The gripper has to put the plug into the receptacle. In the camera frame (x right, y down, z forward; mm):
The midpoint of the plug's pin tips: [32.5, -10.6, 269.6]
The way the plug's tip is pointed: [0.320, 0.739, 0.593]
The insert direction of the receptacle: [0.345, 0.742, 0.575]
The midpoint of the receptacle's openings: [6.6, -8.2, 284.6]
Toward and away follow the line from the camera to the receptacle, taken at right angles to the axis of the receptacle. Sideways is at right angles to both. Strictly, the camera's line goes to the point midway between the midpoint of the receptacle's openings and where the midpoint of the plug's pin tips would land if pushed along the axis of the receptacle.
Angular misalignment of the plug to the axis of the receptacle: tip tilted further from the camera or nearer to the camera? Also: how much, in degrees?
1.1 degrees further
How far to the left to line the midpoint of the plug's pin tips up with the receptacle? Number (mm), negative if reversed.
26.1
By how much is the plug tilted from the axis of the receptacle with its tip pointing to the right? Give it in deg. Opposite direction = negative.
-1.4
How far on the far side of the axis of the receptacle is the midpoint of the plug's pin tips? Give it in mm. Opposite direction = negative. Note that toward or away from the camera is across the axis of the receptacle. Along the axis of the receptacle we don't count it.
-14.9
